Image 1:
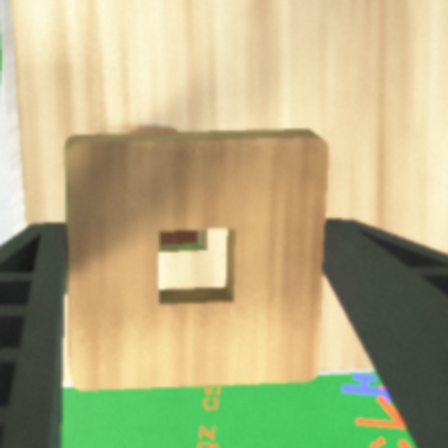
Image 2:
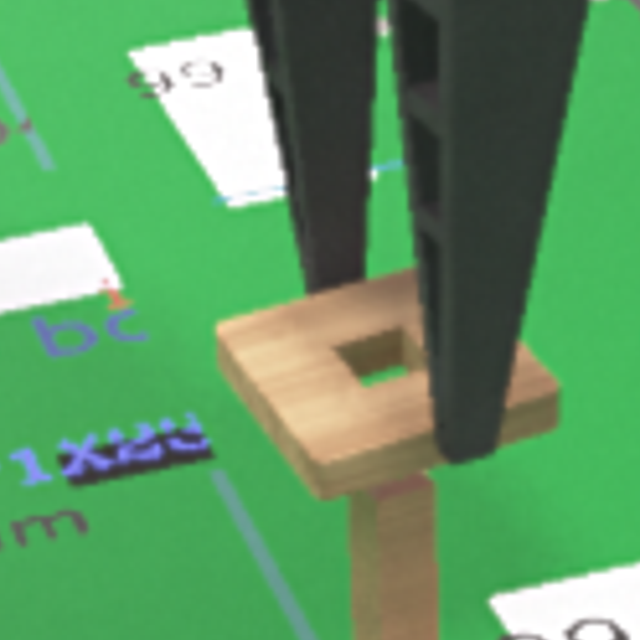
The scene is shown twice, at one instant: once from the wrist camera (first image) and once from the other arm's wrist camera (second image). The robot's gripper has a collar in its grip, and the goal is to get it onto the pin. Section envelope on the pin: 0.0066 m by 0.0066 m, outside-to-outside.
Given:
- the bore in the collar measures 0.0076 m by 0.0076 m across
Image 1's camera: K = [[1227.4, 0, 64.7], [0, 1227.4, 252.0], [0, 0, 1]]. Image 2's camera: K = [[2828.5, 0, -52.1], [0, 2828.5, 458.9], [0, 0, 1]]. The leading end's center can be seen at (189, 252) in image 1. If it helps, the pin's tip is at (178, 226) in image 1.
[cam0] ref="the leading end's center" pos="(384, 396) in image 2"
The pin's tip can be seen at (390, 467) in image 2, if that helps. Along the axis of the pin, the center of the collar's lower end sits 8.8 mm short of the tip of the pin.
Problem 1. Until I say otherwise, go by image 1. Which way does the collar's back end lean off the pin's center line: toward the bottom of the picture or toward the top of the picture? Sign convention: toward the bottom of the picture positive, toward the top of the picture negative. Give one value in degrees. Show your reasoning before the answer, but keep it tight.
Leading end at (189, 252)
10 mm back along its center line: (205, 283)
If it were straight, that would be at (198, 280)
The difference has a component of 3.1 px toward the bottom of the picture
At about 10.07 px/mm, that's 3.1 / 10.07 = 0.3 mm
Its back end leans asin(0.3 / 10) = 2° that way, so its leading end points toward the top of the picture
So: +2

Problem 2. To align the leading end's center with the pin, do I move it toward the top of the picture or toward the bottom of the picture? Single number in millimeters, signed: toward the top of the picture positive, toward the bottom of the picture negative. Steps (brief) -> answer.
Leading end at (189, 252), pin at (178, 226)
Gap along the axis ≈ 8.8 mm
Pushed straight on, it lands at (182, 231)
Its miss has a component of 5.7 px toward the bottom of the picture
Scale that way ≈ 8.83 px/mm
Offset = 5.7 / 8.83 = 0.6 mm
So: +0.6

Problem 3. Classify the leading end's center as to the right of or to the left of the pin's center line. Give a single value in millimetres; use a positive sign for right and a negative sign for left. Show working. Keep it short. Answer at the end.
Leading end at (189, 252), pin at (178, 226)
Gap along the axis ≈ 8.8 mm
Pushed straight on, it lands at (182, 231)
Its miss has a component of 4.4 px right
Scale that way ≈ 9.1 px/mm
Offset = 4.4 / 9.1 = 0.5 mm
So: +0.5

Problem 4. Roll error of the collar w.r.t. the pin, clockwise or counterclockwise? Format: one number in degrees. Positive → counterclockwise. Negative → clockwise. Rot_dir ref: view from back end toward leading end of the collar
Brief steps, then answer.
Across its leading end, its midline runs from (65, 256) to (311, 248)
Matched to the pin, that would run from (66, 261) to (311, 244)
So it's rolled about 2° clockwise
So: -2

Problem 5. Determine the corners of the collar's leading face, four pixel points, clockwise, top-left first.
(63, 134), (317, 127), (306, 363), (67, 372)

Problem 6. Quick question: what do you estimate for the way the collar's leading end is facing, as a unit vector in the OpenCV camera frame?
[-0.06, -0.29, 0.96]

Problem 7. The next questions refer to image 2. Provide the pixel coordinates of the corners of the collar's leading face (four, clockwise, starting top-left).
(214, 365), (443, 297), (563, 430), (319, 505)

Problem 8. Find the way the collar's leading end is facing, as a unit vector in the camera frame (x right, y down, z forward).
[0.12, 0.79, 0.60]

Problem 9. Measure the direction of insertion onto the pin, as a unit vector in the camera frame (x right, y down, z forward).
[0.11, 0.83, 0.54]

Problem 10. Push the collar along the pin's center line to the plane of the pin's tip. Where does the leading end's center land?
(386, 471)

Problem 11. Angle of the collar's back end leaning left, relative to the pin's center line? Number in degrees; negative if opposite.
0
